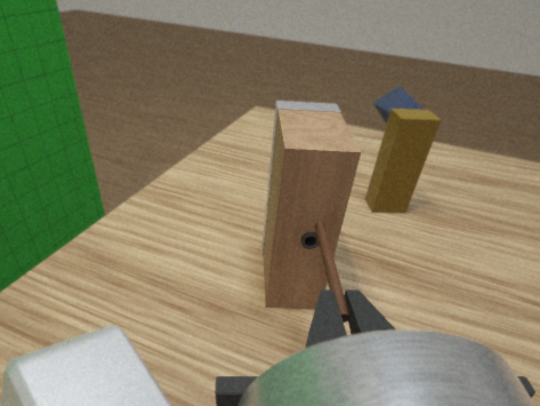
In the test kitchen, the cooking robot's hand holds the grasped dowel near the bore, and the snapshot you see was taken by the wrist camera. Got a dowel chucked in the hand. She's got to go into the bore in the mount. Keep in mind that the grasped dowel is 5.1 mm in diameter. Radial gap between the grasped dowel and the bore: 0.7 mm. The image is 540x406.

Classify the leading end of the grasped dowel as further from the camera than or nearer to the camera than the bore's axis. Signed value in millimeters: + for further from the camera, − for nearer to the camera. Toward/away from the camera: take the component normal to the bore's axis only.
-9.0

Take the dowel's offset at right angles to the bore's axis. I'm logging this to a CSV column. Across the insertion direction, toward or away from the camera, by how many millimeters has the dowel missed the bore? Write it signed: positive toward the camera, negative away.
9.0

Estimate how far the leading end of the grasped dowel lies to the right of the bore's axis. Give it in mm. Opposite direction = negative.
6.3

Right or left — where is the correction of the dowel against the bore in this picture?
Left

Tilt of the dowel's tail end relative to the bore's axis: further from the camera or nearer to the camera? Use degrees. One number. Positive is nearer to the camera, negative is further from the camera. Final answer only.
0
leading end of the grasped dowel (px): [319, 225]
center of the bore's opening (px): [310, 241]
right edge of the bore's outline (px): [316, 240]
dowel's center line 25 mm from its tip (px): [327, 256]
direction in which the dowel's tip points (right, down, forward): [0.00, -0.65, 0.76]
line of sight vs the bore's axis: 38 deg
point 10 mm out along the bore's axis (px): [313, 253]
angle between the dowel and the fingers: 0 deg

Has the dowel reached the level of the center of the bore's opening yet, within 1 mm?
yes
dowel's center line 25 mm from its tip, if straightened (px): [327, 256]
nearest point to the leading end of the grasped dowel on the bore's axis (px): [310, 241]
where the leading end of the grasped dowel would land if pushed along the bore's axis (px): [319, 225]
